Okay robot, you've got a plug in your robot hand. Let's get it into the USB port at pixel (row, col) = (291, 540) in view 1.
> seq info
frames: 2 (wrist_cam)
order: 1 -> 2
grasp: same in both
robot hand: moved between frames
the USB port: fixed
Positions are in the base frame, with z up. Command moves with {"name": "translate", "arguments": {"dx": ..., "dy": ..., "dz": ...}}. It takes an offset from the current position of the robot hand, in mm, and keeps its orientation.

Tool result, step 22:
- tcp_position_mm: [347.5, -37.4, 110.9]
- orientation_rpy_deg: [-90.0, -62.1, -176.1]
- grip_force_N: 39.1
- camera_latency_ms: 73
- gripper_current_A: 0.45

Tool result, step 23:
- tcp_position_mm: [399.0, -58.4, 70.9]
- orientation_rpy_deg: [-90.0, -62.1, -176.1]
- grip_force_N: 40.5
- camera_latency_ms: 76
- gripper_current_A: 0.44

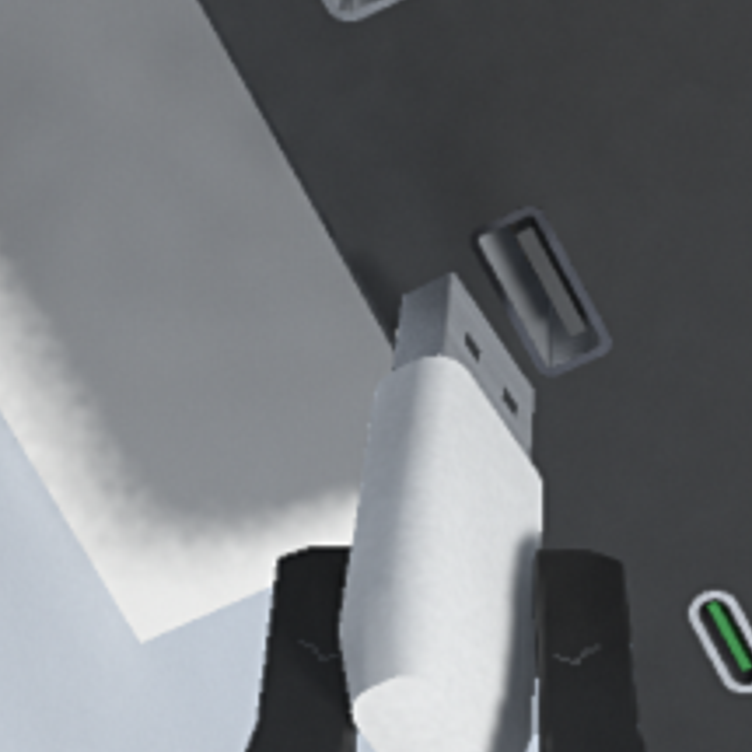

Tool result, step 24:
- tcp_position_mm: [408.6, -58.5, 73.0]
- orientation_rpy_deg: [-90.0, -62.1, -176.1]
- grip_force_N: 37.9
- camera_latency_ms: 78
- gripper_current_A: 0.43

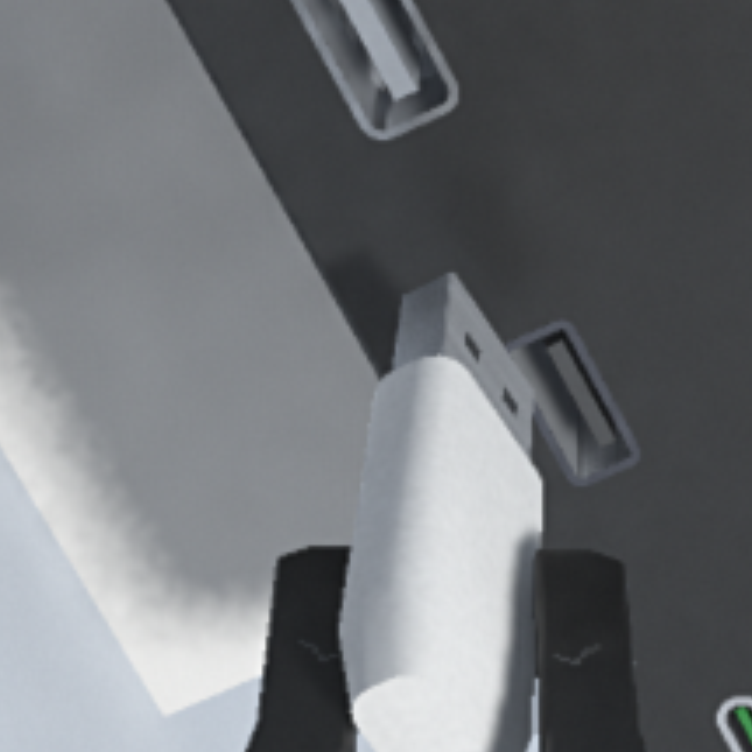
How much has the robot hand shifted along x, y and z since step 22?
[61.1, -21.1, -37.9]
